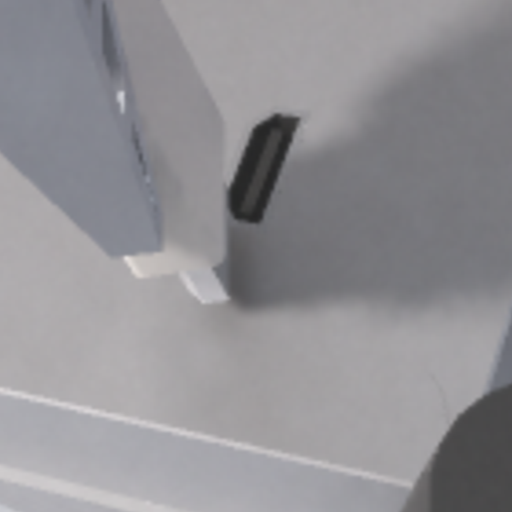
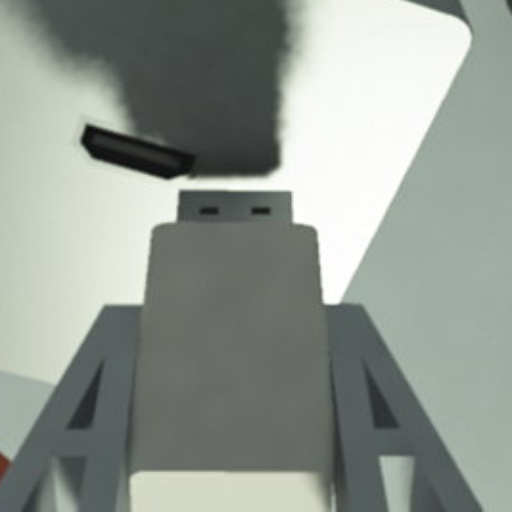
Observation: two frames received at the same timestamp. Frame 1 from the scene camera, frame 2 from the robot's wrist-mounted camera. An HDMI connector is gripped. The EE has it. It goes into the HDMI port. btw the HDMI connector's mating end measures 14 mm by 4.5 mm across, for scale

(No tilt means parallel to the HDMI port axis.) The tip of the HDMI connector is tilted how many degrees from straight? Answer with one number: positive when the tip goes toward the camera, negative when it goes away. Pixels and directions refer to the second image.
+4°
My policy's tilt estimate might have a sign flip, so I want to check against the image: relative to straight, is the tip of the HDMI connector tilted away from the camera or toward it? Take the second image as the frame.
The tip is tilted toward the camera.
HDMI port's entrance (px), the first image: (260, 166)
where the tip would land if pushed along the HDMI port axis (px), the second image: (235, 186)
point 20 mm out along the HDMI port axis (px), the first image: (212, 51)
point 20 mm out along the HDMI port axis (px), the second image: (121, 257)
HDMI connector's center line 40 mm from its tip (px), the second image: (231, 480)
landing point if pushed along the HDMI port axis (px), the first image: (217, 266)
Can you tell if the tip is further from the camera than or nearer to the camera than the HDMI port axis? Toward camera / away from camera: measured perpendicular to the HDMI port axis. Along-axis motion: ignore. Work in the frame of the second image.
further
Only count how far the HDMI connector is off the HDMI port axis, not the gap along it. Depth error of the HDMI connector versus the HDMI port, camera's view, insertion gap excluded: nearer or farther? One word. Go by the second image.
farther
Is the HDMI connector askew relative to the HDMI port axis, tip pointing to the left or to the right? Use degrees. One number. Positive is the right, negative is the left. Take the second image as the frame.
0
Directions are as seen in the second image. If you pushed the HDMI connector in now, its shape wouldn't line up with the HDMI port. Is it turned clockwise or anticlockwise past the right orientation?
It's turned anticlockwise past it.
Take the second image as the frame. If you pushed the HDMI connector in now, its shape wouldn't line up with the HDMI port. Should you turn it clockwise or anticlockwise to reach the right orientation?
Turn it clockwise.
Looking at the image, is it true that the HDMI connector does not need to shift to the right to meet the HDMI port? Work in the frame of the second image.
Yes
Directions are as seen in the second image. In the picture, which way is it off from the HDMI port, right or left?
right
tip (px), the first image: (209, 248)
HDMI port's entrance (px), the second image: (136, 154)
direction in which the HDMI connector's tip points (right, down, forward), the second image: [0.01, -0.53, 0.85]
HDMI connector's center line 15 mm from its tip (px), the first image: (161, 162)
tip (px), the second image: (235, 202)
